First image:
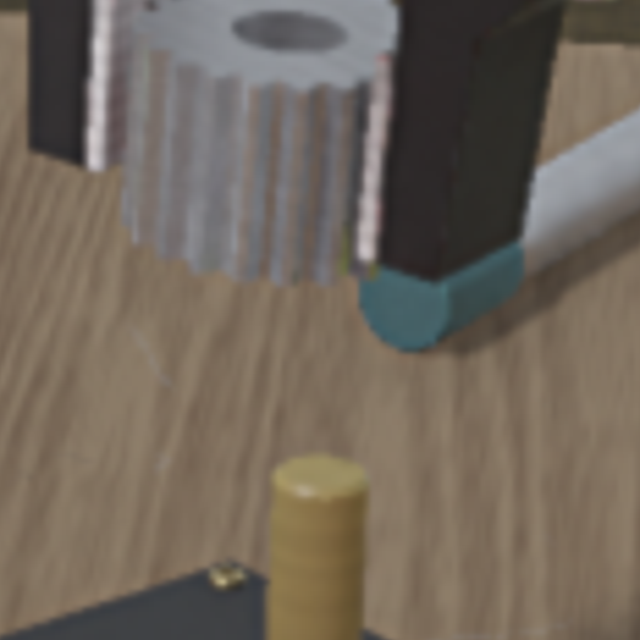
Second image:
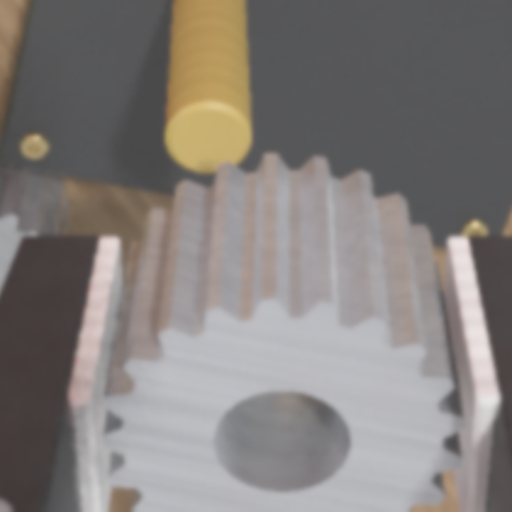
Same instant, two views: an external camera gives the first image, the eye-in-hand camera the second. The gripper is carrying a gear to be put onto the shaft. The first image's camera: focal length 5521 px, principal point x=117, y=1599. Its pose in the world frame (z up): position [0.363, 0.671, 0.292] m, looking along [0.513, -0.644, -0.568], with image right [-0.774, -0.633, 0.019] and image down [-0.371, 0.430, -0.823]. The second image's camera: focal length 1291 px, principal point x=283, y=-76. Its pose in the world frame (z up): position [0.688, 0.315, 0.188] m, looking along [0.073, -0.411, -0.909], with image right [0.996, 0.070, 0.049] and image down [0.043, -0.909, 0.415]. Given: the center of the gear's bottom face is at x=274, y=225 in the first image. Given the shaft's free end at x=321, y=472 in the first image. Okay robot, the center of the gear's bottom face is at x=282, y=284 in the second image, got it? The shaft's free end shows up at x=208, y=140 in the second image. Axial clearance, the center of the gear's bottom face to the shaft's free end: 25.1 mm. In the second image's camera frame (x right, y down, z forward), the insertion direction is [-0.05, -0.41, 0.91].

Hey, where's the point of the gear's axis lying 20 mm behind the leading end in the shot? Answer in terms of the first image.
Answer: x=289, y=39
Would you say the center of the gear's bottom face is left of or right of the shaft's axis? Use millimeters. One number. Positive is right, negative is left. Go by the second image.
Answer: 7.7
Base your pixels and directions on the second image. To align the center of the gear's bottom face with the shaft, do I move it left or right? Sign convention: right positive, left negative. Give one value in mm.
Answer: -7.7
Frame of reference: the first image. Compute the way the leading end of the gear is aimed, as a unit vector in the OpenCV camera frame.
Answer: [-0.06, 0.81, 0.59]
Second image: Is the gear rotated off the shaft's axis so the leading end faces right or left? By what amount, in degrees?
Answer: right, 3 degrees
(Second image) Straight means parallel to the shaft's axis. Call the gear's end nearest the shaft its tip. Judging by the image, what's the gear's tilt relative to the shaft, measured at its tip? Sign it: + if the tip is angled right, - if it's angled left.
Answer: 3°
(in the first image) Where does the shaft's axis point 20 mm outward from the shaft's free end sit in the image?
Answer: x=329, y=292
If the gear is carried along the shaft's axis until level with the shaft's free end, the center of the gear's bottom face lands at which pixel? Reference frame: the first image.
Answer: x=266, y=452
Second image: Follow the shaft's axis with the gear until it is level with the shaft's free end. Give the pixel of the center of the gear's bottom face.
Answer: x=272, y=145
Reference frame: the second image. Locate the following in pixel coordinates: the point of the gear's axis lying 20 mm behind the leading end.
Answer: x=282, y=435
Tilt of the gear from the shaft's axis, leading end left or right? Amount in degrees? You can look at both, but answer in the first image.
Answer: left, 3 degrees
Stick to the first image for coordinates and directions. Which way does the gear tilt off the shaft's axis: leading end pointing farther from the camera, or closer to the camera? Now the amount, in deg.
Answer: farther, 1 degree
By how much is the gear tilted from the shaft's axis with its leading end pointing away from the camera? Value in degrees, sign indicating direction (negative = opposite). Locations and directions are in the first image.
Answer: 1
